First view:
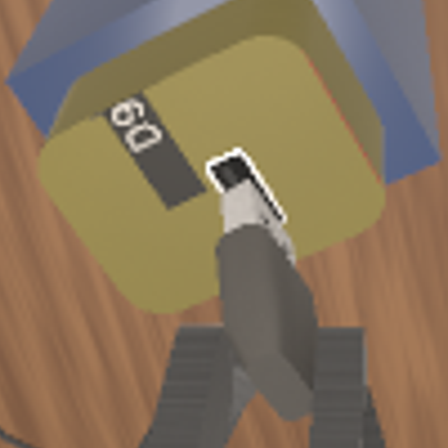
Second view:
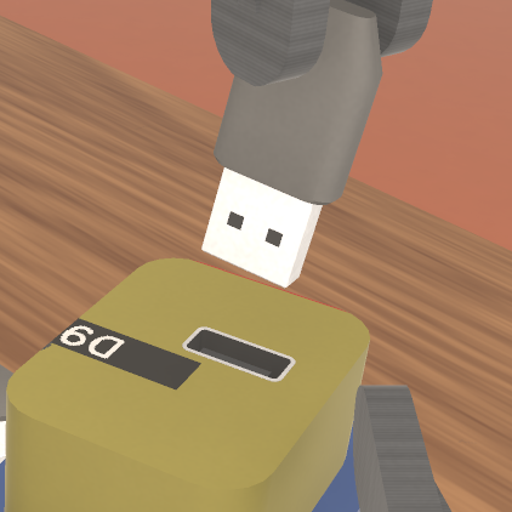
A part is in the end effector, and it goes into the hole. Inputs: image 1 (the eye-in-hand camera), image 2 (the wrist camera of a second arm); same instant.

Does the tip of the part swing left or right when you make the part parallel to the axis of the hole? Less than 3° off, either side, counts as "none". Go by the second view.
Right

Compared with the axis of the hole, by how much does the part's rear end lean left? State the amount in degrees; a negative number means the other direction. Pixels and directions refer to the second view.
-8

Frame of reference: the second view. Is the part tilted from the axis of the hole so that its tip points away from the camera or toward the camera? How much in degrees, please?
Toward, 4°

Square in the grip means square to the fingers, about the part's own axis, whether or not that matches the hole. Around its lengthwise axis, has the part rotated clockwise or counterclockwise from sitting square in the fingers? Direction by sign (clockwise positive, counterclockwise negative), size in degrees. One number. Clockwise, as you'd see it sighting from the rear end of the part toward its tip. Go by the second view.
-25

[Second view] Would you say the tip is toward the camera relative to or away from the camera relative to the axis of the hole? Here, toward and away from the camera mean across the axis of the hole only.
Away

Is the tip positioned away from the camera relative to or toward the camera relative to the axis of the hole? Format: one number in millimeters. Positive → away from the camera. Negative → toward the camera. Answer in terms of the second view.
3.7
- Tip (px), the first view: [256, 217]
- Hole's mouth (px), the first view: [246, 193]
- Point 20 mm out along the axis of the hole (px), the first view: [234, 273]
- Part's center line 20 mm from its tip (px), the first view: [270, 311]
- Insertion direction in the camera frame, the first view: [-0.03, -0.56, 0.82]
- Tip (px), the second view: [249, 264]
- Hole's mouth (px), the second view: [238, 353]
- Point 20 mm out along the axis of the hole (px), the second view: [257, 214]
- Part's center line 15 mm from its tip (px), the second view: [283, 154]
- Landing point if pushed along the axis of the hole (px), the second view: [239, 337]
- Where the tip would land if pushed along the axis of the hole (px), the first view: [262, 176]
